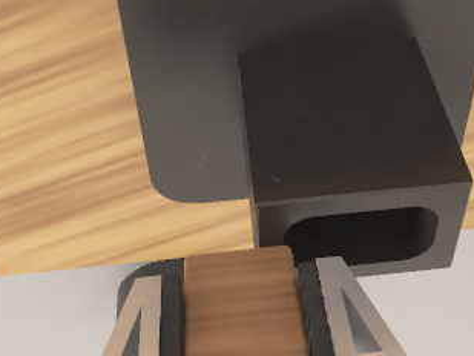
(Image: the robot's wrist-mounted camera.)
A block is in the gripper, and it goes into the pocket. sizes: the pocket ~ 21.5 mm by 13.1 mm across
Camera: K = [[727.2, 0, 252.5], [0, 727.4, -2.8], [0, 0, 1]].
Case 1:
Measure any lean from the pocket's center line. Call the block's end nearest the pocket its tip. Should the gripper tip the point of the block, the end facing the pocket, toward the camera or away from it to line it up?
Toward the camera

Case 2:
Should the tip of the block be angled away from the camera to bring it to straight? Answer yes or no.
no

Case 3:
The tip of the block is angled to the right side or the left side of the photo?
It is angled to the left side.

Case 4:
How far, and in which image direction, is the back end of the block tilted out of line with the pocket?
2° to the right

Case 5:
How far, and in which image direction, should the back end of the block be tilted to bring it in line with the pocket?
2° to the left

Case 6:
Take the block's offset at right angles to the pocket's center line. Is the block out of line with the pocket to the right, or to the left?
left

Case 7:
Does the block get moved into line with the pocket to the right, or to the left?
right
